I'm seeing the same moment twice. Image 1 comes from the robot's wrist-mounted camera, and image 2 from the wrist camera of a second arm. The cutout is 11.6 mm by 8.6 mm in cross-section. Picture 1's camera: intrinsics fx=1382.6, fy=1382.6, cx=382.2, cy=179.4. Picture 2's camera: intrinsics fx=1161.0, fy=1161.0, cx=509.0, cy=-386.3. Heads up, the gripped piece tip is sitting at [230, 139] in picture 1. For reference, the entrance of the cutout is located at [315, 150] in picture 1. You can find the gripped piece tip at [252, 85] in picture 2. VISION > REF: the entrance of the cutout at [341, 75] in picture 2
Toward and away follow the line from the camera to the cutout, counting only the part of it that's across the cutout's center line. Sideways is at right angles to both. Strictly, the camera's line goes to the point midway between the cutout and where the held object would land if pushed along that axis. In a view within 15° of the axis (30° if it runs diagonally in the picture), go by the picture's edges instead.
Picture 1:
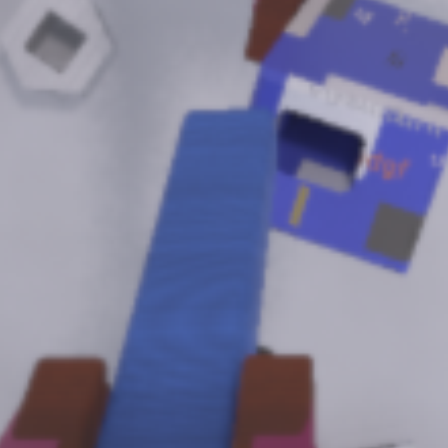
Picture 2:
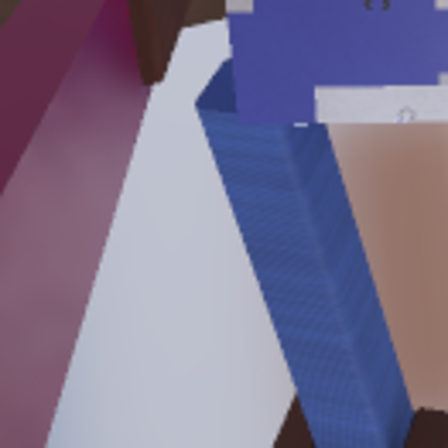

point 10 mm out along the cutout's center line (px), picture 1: [298, 182]
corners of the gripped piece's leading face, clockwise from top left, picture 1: [181, 110], [274, 107], [278, 167], [188, 171]
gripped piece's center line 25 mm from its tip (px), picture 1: [212, 238]
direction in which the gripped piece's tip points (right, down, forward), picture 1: [-0.02, -0.44, 0.90]
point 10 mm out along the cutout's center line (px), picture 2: [345, 146]
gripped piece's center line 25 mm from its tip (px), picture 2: [305, 248]
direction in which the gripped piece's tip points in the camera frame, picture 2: [-0.18, -0.92, -0.35]
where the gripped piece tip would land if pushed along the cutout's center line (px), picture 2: [250, 69]
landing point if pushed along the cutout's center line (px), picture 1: [235, 133]
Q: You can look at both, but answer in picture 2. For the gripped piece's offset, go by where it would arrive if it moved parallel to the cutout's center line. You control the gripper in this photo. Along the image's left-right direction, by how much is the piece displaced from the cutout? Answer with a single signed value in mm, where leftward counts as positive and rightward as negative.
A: +9.7 mm
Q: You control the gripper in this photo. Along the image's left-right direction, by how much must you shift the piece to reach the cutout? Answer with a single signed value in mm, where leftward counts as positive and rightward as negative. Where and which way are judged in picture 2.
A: -9.7 mm
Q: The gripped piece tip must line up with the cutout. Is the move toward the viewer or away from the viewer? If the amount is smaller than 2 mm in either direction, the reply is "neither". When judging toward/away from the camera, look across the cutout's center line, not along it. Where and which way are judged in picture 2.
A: toward
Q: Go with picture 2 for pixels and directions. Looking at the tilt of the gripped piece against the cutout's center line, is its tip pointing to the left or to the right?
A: left
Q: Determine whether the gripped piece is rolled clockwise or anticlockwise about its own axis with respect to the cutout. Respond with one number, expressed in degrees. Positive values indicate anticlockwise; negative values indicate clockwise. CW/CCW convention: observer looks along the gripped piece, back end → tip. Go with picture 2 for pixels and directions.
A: 19
